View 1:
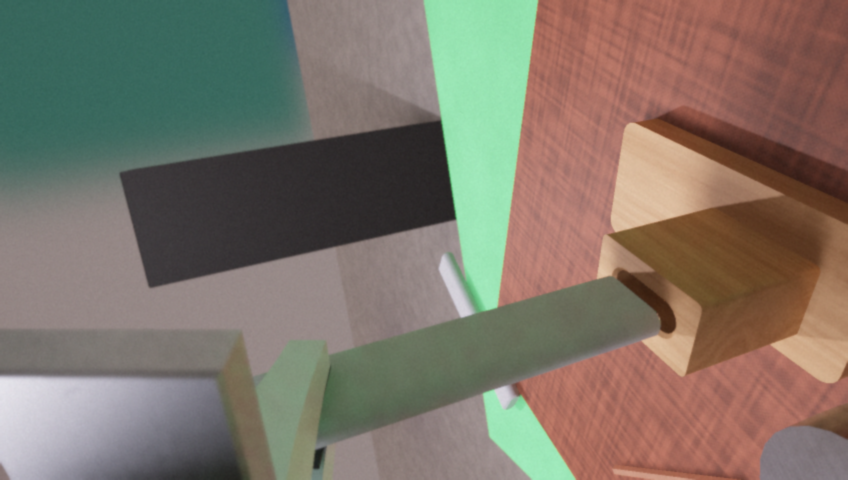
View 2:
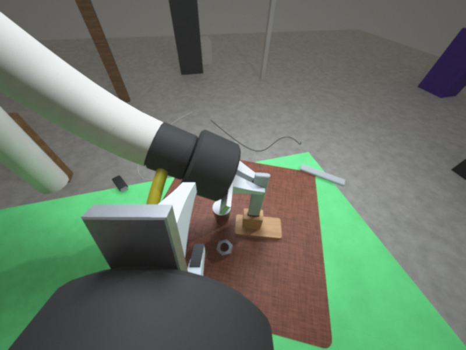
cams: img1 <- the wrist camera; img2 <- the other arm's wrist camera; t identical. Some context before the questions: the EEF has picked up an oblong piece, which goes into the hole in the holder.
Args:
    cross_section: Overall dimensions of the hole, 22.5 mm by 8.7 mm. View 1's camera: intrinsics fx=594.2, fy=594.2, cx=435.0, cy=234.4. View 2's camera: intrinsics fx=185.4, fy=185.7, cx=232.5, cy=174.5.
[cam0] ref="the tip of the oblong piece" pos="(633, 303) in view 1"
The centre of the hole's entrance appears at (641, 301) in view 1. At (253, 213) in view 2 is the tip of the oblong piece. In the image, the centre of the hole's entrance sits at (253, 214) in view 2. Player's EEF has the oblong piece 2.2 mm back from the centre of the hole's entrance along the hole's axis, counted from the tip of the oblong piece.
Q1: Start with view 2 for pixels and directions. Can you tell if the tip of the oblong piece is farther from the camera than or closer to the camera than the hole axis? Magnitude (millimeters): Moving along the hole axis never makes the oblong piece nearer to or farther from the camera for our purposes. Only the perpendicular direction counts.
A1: Farther, 0.2 mm
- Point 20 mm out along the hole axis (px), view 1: (574, 322)
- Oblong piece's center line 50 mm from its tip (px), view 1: (452, 359)
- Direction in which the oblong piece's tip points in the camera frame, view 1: [0.92, -0.21, 0.33]
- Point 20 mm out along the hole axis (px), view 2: (254, 208)
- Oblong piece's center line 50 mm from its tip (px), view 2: (257, 197)
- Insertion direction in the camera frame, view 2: [-0.03, 0.66, 0.75]
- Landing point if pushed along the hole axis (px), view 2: (253, 214)
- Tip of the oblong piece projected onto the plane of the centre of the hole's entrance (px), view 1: (640, 301)
